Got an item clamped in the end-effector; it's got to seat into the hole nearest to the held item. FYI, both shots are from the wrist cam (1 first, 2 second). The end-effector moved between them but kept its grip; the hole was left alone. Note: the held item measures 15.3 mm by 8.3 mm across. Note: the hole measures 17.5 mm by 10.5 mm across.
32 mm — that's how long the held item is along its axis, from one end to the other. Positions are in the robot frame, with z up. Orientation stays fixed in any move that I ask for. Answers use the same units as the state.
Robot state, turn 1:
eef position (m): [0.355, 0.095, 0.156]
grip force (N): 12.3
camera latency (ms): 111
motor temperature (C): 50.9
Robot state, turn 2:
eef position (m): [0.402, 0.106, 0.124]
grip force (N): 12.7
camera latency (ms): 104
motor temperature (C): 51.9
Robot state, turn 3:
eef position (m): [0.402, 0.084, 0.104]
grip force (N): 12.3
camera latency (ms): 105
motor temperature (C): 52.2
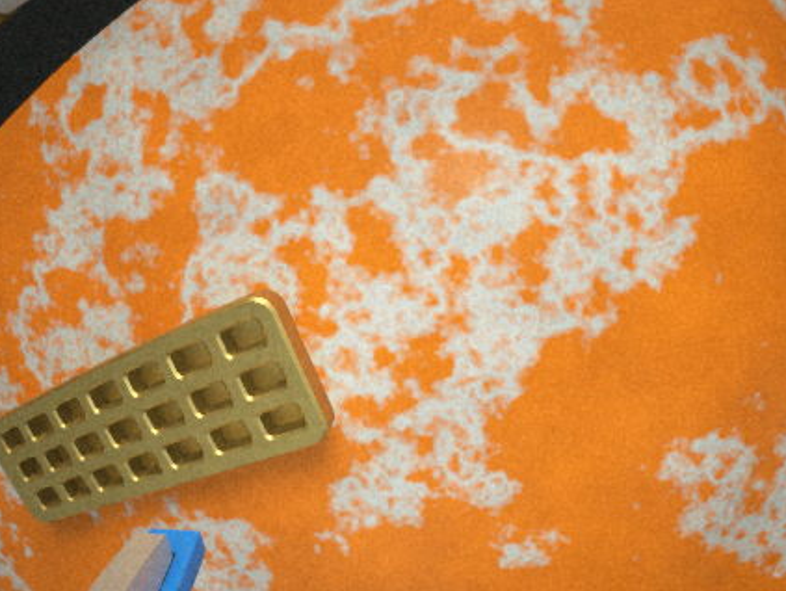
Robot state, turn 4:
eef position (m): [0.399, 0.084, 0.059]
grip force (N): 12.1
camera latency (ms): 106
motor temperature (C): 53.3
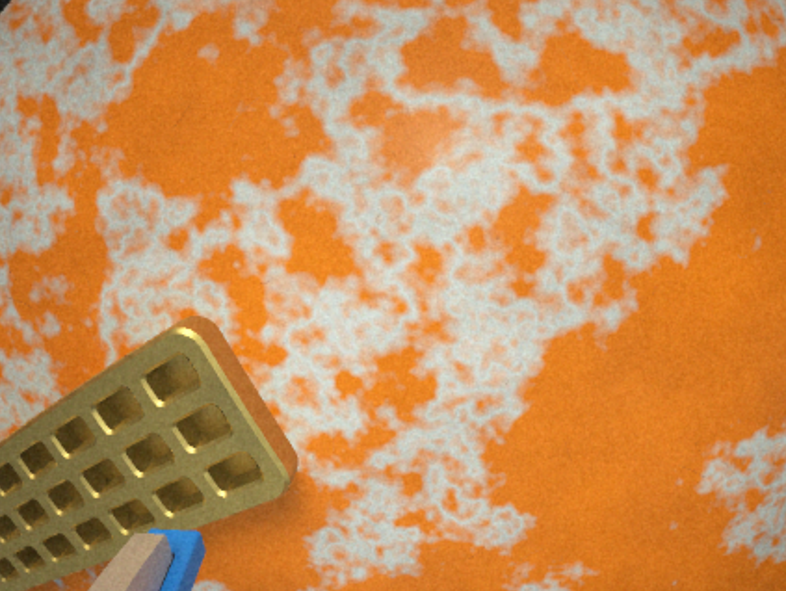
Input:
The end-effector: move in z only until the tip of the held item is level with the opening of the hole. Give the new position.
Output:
[0.399, 0.084, 0.024]
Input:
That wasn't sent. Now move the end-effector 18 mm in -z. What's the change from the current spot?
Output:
[0.000, 0.000, -0.018]
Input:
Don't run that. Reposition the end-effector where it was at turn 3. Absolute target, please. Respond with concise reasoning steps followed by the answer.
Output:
Now at [0.399, 0.084, 0.059]
Move by [0.003, 0.000, 0.045]
x: 0.399 + 0.003 = 0.402
y: 0.084 + 0.000 = 0.084
z: 0.059 + 0.045 = 0.104
So: [0.402, 0.084, 0.104]
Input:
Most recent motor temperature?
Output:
53.3 C
